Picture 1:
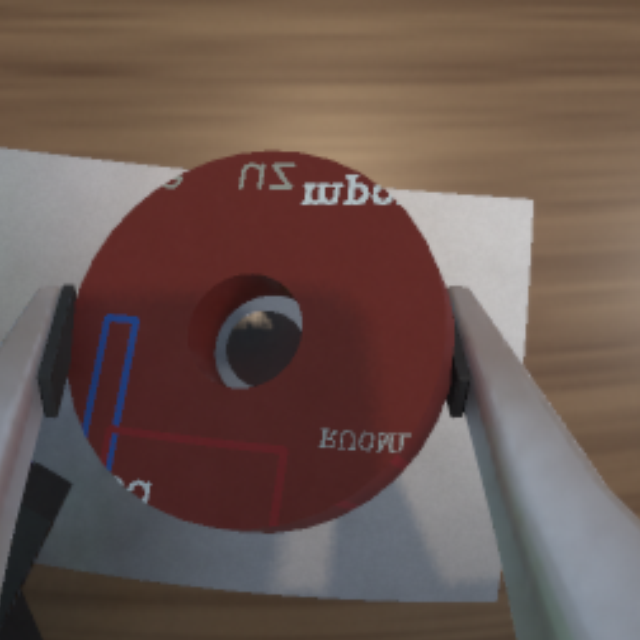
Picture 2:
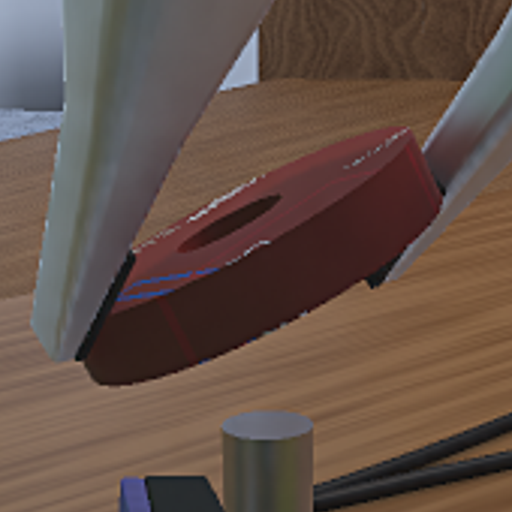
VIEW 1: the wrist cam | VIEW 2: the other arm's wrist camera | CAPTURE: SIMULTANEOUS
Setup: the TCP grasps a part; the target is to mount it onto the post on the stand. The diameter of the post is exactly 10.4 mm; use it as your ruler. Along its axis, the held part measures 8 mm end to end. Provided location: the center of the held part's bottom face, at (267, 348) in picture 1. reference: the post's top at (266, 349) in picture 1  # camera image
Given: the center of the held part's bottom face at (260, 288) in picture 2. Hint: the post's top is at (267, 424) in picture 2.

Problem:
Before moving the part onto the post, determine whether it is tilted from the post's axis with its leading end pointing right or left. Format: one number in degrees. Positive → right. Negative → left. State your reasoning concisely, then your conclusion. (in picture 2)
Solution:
Leading end at (260, 288)
10 mm back along its center line: (220, 209)
If it were straight, that would be at (260, 198)
The difference has a component of 39.8 px left
At about 9.28 px/mm, that's 39.8 / 9.28 = 4.3 mm
Its rear end leans asin(4.3 / 10) = 25° that way, so its leading end points right
So: 25

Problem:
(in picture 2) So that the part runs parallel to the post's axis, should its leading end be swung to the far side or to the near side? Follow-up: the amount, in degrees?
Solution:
0 degrees

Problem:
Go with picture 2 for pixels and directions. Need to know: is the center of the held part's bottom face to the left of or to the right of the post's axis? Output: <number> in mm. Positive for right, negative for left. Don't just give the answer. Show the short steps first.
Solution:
Leading end at (260, 288), post at (267, 424)
Gap along the axis ≈ 15.8 mm
Pushed straight on, it lands at (261, 423)
Its miss has a component of 5.6 px left
Scale that way ≈ 8.82 px/mm
Offset = 5.6 / 8.82 = 0.6 mm
So: -0.6

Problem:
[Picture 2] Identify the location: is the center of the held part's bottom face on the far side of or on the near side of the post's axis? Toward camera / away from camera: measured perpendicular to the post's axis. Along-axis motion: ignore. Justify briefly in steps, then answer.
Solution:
Leading end at (260, 288), post at (267, 424)
Gap along the axis ≈ 15.8 mm
Pushed straight on, it lands at (261, 423)
Its miss has a component of 1.9 px to the far side
Scale that way ≈ 2.79 px/mm
Offset = 1.9 / 2.79 = 0.7 mm
So: Far side
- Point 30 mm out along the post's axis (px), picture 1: (270, 364)
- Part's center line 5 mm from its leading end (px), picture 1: (253, 337)
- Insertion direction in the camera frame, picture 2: [0.08, 0.92, 0.38]
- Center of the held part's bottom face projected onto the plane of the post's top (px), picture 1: (265, 342)
